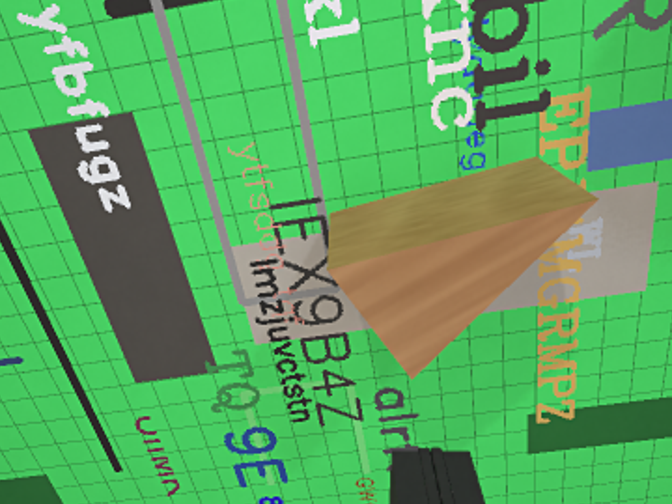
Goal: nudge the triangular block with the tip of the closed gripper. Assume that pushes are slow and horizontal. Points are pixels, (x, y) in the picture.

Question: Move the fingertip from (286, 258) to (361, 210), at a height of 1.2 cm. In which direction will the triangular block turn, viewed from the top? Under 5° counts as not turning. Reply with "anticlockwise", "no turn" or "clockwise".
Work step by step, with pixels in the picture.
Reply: In the picture, it goes mostly right.
The center of mass is at (428, 254). Projected to the push's height, it's at (424, 242).
The push's line passes above the center of mass.
Pushing right, above the center of mass, turns it clockwise.
Answer: clockwise
